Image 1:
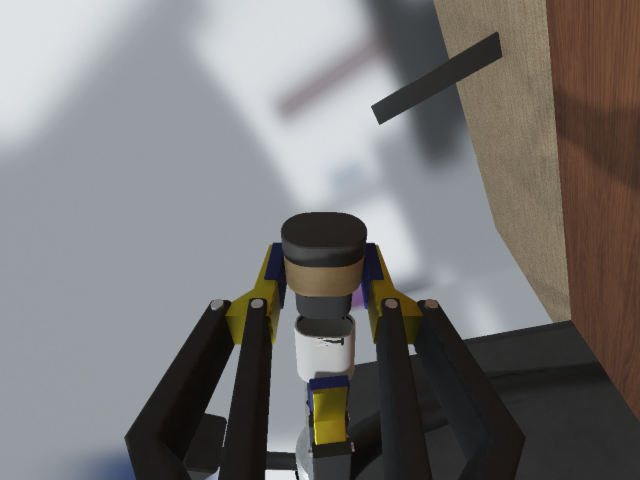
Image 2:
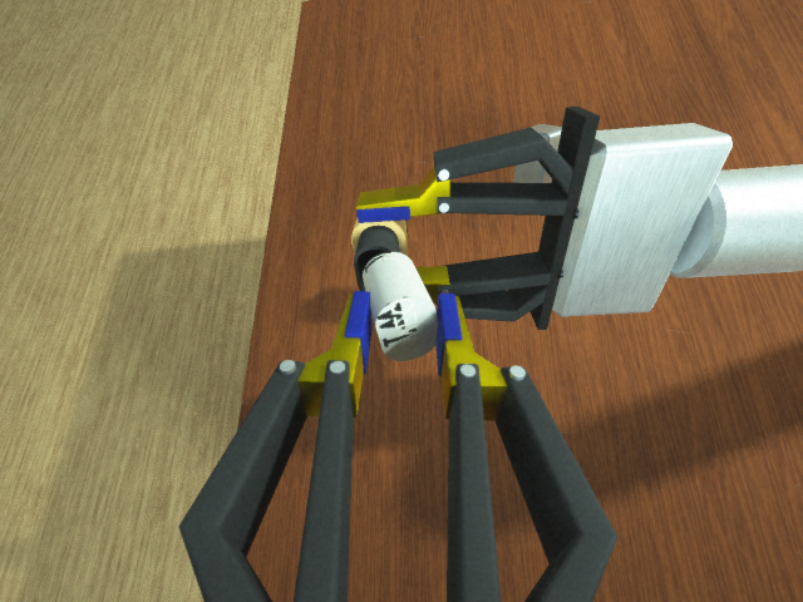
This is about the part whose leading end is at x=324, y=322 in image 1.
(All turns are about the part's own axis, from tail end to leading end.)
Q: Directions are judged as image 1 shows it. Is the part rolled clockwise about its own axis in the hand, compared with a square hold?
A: yes
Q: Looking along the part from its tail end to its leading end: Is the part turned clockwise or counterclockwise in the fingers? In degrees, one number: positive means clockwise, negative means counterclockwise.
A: -10
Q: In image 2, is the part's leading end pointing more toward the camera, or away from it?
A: away
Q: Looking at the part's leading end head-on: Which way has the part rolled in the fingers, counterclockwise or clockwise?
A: clockwise
